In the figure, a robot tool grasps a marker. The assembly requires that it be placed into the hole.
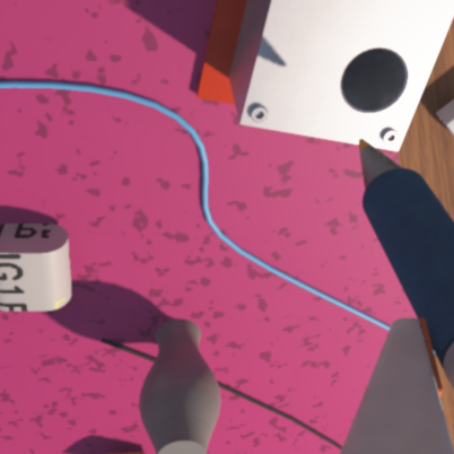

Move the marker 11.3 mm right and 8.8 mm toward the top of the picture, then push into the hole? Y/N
Yes. It's already straight, so go ahead.
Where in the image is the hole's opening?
(374,81)
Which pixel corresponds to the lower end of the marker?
(361,140)
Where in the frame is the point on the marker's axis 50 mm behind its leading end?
(418,235)
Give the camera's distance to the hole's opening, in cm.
21.3 cm
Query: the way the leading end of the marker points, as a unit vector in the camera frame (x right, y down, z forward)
[-0.14, -0.52, 0.84]
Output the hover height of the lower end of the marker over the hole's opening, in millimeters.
25.7 mm
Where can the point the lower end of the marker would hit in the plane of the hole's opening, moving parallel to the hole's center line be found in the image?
(340,106)
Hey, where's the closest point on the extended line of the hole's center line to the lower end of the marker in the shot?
(399,113)
